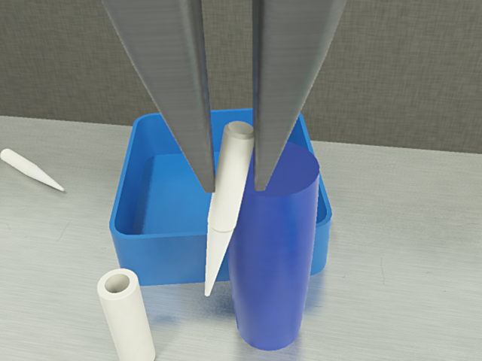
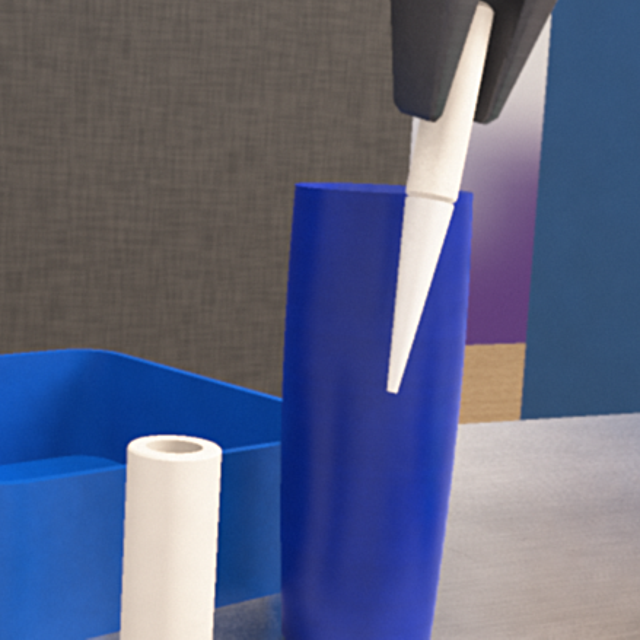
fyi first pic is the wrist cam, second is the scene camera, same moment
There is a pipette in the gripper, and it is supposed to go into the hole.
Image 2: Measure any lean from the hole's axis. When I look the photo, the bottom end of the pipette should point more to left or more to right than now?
right
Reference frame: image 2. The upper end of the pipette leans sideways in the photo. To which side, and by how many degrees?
Right, 8.1°
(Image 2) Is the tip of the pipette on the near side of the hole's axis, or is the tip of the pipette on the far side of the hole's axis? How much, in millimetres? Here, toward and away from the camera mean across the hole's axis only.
13.3 mm to the far side
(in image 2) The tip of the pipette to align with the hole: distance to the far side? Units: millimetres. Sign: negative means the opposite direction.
-13.3
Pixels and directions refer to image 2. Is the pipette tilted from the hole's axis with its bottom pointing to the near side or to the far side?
near side
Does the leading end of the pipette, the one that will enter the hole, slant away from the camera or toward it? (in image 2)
toward
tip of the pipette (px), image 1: [207, 294]
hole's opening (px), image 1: [117, 283]
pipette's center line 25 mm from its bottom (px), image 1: [217, 244]
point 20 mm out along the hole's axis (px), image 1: [107, 247]
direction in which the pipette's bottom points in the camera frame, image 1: [-0.17, 0.79, 0.59]
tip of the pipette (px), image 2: [391, 391]
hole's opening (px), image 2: [174, 446]
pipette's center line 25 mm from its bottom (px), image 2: [419, 251]
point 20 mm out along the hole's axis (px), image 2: [179, 329]
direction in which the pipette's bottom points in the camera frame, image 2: [-0.20, 0.98, 0.00]
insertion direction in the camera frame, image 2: [-0.04, 0.99, 0.13]
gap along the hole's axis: 9.1 mm
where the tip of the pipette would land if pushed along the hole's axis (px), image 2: [388, 442]
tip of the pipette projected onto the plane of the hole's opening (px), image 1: [208, 309]
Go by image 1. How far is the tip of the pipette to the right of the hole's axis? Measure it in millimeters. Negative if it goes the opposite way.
31.3
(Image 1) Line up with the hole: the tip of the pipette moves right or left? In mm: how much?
31.3 mm left
